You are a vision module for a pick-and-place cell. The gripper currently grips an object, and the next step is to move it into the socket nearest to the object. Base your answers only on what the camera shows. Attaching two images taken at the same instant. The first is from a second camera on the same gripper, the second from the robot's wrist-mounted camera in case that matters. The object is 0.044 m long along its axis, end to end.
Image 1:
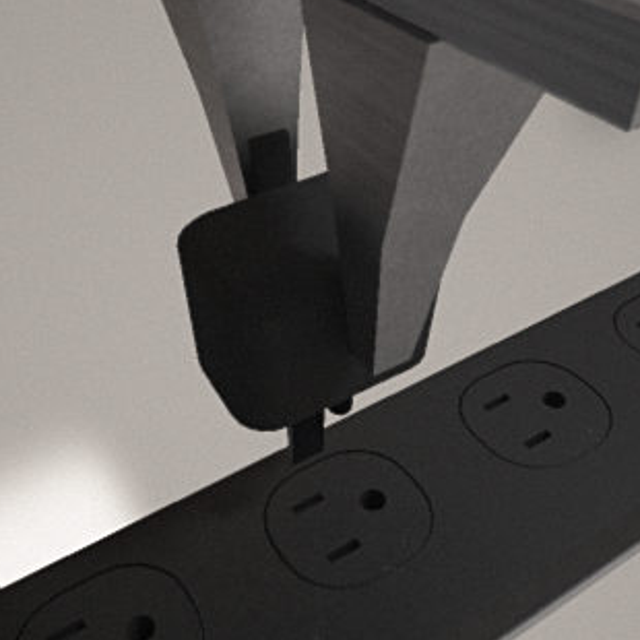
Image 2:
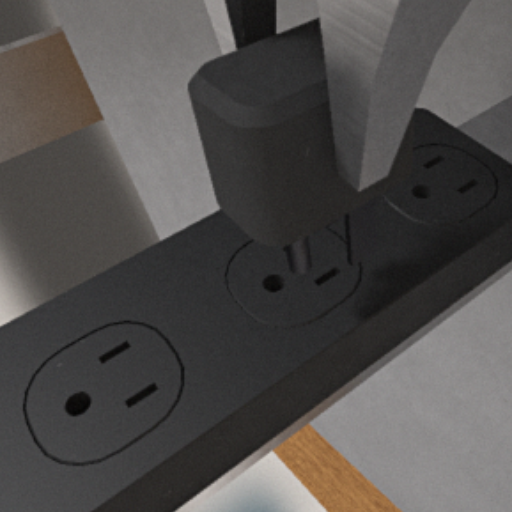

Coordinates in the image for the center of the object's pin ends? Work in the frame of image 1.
(312, 419)
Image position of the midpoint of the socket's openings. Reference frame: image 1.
(347, 513)
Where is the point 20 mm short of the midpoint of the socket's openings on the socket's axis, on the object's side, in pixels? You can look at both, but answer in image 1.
(347, 447)
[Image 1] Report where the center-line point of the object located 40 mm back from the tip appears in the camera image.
(315, 248)
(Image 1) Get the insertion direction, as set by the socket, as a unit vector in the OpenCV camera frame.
[0.03, 0.67, 0.74]
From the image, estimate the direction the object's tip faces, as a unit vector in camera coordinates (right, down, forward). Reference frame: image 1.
[-0.03, 0.60, 0.80]
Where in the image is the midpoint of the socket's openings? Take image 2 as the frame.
(293, 270)
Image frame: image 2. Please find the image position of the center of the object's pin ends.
(323, 253)
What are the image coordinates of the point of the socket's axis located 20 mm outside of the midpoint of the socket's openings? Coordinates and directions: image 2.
(289, 212)
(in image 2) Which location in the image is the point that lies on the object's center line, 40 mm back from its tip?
(304, 78)
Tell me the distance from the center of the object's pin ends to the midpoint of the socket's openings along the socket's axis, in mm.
16.7 mm
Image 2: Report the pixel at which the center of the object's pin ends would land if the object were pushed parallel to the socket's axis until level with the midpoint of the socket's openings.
(324, 300)
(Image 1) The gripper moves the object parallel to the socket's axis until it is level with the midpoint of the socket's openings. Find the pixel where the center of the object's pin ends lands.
(316, 475)
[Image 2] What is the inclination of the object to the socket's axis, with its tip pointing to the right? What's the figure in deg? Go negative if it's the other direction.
4
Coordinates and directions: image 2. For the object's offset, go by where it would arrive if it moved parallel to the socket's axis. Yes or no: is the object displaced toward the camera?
Yes
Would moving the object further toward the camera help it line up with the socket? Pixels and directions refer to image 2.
No
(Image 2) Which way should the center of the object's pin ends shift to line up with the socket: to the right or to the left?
left
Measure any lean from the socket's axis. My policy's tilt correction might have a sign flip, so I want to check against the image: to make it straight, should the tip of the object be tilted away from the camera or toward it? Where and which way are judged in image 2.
The tip should be tilted away from the camera.
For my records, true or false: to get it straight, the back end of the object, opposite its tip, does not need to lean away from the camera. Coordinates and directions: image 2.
True
